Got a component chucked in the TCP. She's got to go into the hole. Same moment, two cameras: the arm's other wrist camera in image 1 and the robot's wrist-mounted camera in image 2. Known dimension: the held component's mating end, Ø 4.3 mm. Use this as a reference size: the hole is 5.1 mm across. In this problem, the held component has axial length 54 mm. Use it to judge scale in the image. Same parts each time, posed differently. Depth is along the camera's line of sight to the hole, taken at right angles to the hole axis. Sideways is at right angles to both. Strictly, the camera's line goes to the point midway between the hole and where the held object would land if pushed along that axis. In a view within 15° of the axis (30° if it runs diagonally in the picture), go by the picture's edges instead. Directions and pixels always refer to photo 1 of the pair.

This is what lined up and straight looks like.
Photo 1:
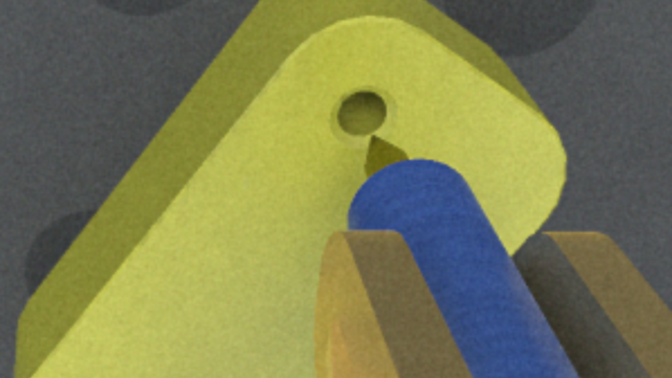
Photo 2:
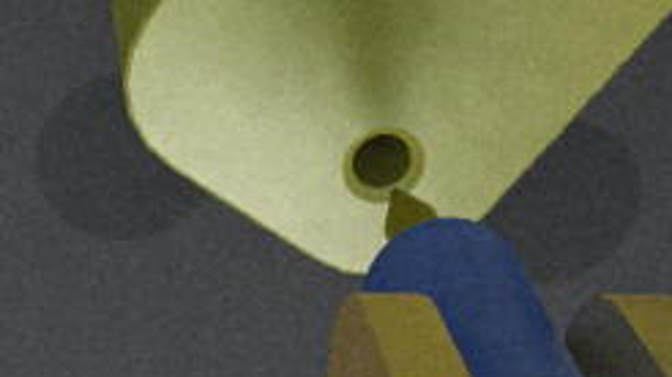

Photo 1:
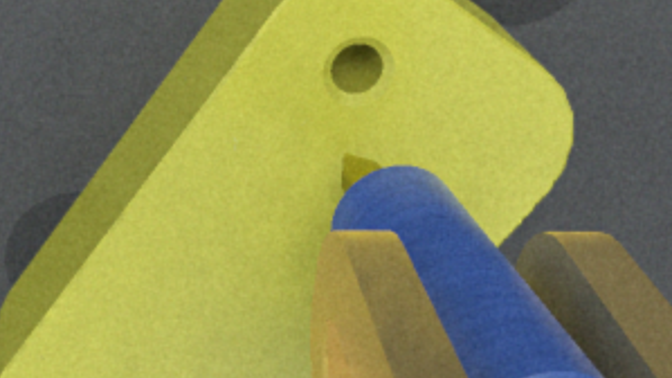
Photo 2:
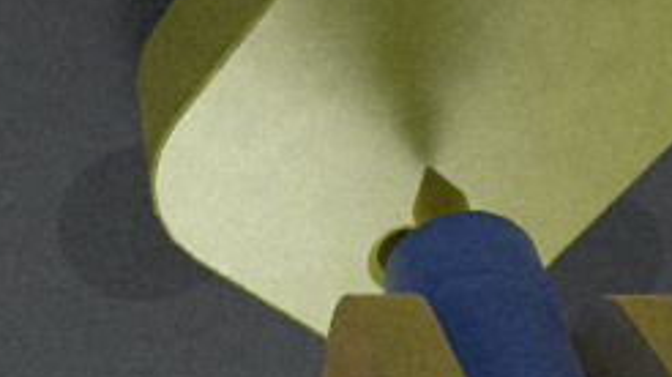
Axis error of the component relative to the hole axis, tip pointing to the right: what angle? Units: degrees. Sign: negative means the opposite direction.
-3

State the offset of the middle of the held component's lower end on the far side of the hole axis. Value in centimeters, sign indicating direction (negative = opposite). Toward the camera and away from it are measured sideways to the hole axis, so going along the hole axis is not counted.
+0.7

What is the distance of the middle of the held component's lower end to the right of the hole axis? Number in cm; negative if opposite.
-0.5
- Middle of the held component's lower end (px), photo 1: x=346, y=155
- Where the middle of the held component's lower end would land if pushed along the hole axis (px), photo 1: x=346, y=155

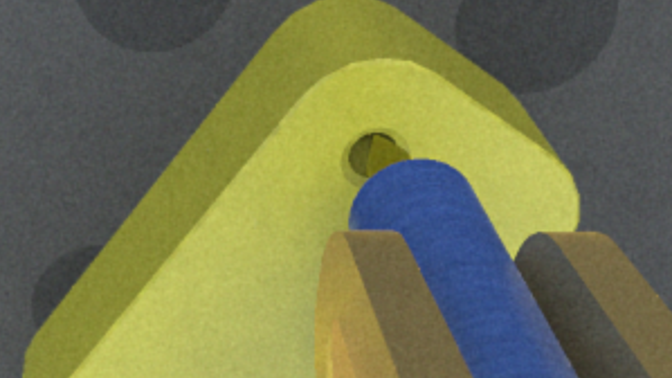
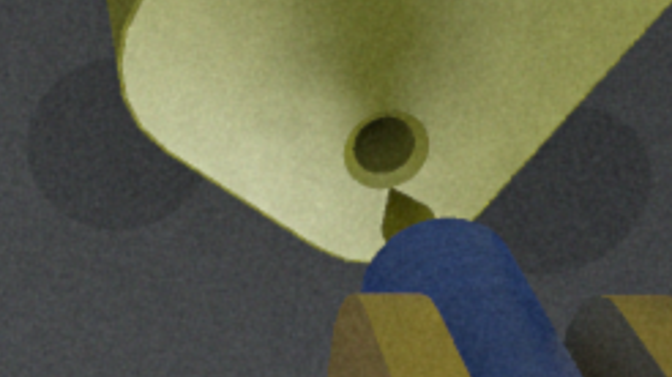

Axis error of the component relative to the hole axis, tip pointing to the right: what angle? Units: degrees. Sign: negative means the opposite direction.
0

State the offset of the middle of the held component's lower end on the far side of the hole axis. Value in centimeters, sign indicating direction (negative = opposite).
-0.3
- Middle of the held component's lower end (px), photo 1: x=376, y=137
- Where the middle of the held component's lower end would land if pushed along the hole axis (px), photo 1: x=373, y=131

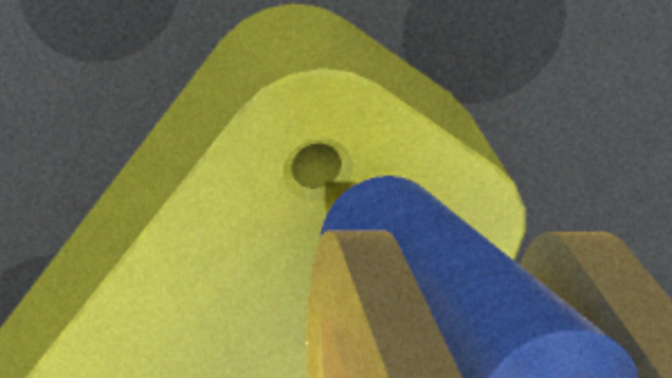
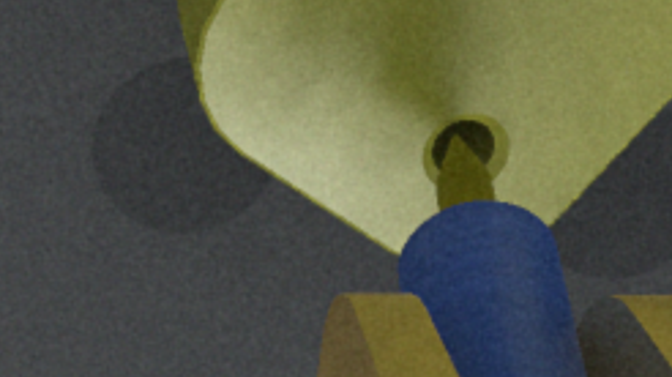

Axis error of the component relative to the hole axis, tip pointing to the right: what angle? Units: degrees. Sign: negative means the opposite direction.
-10

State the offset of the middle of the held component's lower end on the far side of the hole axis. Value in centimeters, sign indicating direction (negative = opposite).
+0.2

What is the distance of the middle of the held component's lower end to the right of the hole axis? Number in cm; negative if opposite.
0.0
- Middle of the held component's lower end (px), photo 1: x=327, y=183
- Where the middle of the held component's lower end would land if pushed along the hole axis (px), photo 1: x=326, y=182
